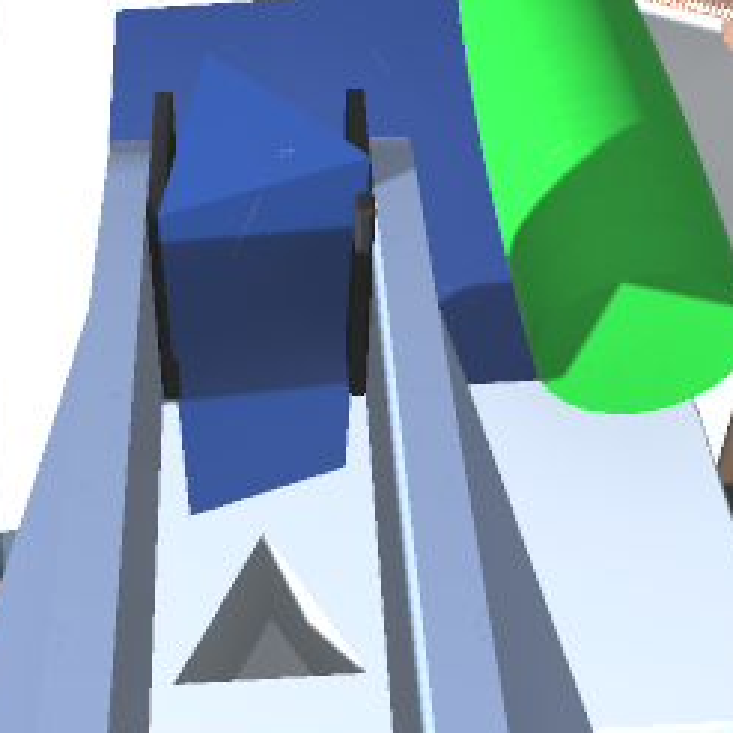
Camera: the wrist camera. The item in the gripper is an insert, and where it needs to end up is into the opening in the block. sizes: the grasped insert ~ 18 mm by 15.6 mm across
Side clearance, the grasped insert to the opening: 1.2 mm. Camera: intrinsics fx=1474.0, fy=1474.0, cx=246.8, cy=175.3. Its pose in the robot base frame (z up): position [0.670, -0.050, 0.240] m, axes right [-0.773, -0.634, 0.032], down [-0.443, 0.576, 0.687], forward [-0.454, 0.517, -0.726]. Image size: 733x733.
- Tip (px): (252, 450)
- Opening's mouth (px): (267, 628)
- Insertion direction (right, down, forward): [0.06, 0.72, 0.69]
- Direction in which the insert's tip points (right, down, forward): [0.01, 0.61, 0.79]
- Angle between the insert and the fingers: 80.1°
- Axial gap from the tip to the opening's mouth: 21.3 mm
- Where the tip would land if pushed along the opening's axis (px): (262, 555)
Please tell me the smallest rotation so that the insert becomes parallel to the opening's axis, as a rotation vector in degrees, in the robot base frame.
[7, 6, 2]
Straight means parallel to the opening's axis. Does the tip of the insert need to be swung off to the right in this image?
Yes.
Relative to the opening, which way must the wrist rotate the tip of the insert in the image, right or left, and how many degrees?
Right, 1.9 degrees
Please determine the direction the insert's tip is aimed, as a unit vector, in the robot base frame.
[-0.64, 0.75, -0.15]
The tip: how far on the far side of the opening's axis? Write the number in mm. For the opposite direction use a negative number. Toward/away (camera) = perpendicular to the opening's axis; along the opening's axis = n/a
9.7
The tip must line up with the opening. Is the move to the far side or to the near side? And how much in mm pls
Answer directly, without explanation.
9.7 mm to the near side
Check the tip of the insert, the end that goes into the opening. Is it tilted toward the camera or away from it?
Away from it
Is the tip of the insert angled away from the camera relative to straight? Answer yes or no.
yes
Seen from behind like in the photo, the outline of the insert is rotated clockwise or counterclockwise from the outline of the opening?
counterclockwise
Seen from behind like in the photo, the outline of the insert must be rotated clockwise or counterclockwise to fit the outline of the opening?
clockwise
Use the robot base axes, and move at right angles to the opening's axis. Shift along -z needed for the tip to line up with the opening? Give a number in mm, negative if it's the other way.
-9.7
